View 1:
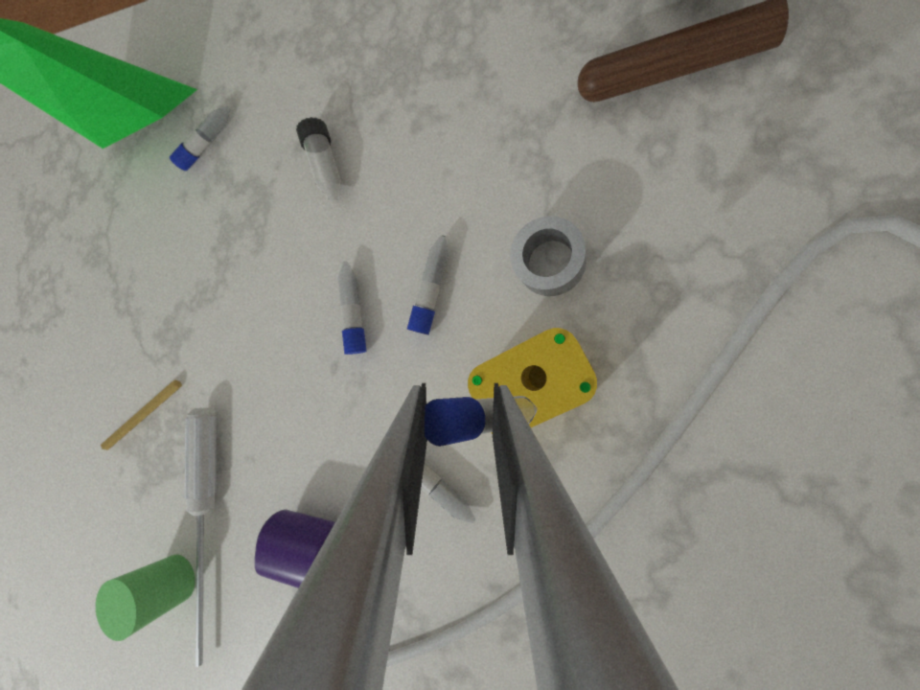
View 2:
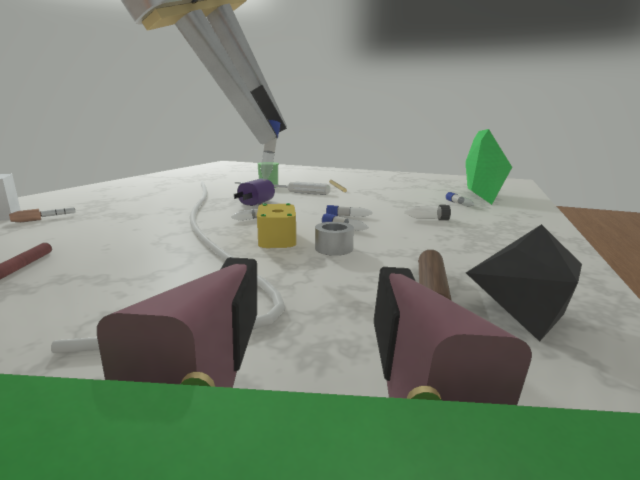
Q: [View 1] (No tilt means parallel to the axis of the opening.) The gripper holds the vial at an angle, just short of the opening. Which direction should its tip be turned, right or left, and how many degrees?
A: Left, 20.3 degrees

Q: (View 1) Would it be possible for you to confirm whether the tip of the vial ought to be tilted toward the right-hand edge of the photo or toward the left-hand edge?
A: It ought to be tilted toward the left-hand edge.

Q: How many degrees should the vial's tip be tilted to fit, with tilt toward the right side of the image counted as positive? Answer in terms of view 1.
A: -20.3°

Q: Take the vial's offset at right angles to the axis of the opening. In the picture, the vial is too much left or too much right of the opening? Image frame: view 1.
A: Too much right

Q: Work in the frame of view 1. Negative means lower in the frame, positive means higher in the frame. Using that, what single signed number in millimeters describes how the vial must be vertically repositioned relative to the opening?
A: +10 mm

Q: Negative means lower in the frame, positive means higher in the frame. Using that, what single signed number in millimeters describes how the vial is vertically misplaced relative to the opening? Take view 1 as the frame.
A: -10 mm
